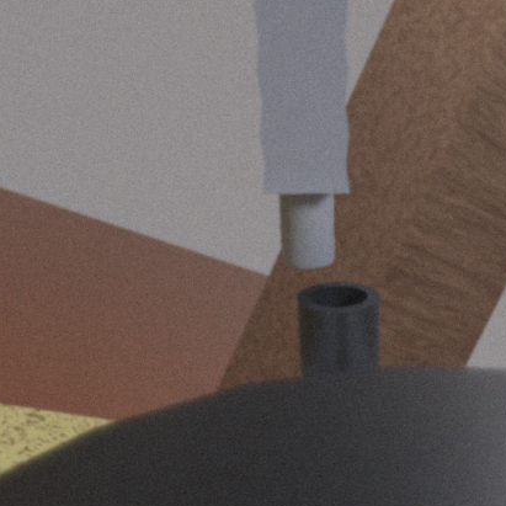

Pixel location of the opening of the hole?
(338, 296)

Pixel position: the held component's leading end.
(308, 260)

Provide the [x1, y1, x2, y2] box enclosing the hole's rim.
[309, 286, 367, 307]

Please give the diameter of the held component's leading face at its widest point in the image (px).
52

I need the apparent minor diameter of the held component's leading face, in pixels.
16

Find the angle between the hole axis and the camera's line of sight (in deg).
69

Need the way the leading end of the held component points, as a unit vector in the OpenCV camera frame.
[-0.01, 0.91, 0.40]

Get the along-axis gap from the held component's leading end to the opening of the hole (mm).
2.6

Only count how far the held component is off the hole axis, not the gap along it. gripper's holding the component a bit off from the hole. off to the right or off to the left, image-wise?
to the left

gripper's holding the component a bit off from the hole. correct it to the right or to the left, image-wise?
to the right

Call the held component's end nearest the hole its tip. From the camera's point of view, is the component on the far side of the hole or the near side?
The far side

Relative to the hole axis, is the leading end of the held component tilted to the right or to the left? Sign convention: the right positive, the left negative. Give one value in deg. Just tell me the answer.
0
